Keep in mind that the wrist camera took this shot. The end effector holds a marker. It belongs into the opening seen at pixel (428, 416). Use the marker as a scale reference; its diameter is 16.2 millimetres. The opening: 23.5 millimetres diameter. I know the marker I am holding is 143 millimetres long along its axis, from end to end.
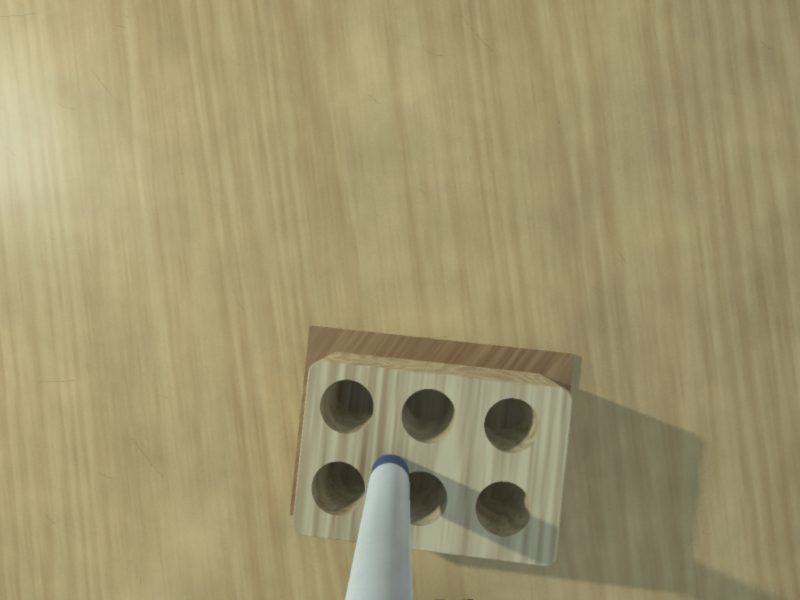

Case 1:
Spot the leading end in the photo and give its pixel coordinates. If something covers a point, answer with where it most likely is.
[390, 472]
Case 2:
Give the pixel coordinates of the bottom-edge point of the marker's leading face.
[390, 488]
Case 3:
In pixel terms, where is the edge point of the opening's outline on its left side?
[401, 415]
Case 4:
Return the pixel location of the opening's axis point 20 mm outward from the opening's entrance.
[428, 426]
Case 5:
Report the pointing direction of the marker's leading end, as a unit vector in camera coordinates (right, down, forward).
[0.01, 0.02, 1.00]
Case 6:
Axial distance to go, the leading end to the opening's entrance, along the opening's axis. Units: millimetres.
Can't tell exactly from nearly end-on: probably 0 to 12 mm. A look from the side would help.
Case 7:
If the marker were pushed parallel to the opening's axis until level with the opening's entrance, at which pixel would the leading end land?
[390, 472]
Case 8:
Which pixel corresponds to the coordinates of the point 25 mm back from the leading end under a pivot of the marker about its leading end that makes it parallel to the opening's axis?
[385, 492]
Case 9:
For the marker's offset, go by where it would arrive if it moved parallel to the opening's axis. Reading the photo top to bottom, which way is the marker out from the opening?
Toward the bottom
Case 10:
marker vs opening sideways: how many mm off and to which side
16.6 mm, left
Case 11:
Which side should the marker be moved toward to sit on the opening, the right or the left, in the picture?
right
